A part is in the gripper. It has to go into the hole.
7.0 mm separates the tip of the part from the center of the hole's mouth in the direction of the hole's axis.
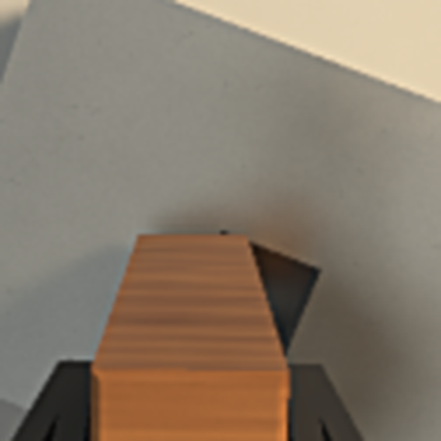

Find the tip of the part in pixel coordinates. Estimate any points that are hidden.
[191, 287]
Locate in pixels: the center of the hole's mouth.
[250, 299]
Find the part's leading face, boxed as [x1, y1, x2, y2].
[142, 239, 240, 336]
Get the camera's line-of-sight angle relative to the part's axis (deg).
8.7°
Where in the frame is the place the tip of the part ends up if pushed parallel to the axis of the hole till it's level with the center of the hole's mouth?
[194, 282]
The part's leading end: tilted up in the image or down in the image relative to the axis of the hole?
up
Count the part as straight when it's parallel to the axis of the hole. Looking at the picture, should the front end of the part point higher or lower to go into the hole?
lower
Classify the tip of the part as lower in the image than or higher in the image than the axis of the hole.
higher
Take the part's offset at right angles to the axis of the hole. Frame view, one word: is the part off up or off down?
up
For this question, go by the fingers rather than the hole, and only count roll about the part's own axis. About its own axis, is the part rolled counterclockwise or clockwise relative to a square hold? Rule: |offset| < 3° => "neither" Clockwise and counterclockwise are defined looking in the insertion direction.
neither
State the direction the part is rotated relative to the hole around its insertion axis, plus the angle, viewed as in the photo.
counterclockwise, 20.1°
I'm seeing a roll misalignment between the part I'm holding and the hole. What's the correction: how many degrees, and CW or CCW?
20.1° CW
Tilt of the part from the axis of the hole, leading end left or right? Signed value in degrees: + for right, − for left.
-4.9
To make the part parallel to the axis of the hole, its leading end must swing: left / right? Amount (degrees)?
right, 4.9°
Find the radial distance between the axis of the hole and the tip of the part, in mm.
9.7 mm
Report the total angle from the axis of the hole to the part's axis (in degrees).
5.2°
